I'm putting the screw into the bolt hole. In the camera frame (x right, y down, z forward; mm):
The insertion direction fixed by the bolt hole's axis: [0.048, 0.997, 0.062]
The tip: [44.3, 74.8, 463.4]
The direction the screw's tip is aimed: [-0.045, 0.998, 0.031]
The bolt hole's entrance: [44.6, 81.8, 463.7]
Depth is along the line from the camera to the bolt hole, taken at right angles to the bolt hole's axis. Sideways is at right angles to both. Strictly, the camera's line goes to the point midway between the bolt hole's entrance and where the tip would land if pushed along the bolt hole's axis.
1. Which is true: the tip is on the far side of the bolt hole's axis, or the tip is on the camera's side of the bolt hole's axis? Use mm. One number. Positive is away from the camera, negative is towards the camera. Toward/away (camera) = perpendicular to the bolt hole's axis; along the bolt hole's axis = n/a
0
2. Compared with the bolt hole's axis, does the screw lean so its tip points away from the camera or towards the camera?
Towards
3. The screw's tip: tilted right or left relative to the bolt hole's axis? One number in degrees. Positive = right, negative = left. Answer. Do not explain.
-5.2
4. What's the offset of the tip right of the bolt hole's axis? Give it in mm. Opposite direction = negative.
0
